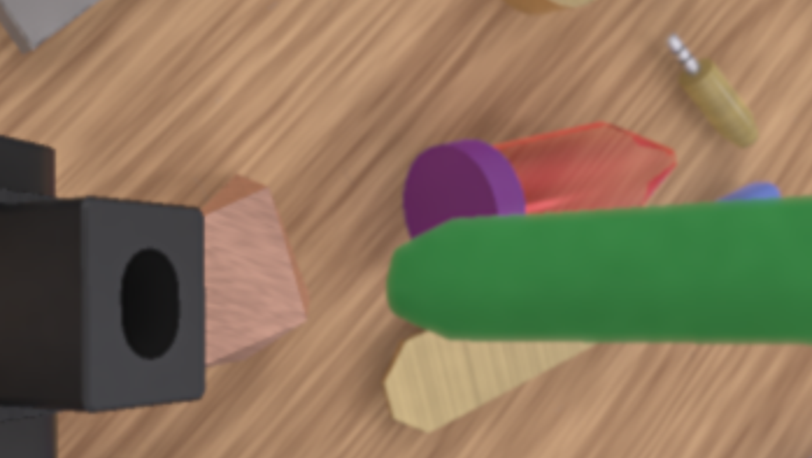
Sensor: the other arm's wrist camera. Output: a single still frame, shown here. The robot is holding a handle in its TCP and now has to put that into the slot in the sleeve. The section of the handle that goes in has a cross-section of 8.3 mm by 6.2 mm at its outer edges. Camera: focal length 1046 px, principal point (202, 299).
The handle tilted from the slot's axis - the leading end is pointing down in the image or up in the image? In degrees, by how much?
0°
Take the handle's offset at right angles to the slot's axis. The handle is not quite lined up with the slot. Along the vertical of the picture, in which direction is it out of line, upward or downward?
Upward
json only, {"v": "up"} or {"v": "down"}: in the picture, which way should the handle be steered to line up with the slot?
{"v": "down"}
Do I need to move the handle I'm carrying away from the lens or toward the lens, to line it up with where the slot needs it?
I need to move it away from the lens.
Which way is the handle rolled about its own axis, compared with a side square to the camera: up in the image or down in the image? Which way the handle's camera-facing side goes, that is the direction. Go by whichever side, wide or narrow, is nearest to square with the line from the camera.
up
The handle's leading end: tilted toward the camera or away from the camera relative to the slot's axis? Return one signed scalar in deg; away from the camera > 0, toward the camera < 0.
0
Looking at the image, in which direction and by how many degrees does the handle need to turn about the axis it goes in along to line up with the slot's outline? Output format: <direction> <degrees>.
counterclockwise 25
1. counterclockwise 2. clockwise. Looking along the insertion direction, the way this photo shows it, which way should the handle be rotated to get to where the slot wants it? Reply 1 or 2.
1
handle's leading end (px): (400, 281)
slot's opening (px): (151, 303)
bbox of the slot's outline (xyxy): [120, 248, 179, 359]
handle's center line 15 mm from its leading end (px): (625, 274)
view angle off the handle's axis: 62°
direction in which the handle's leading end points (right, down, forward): [-0.78, 0.02, 0.62]
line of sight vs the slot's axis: 48°
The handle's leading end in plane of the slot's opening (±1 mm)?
no
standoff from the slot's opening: 27.2 mm
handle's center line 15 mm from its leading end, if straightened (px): (625, 276)
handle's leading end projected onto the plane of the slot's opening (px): (114, 287)
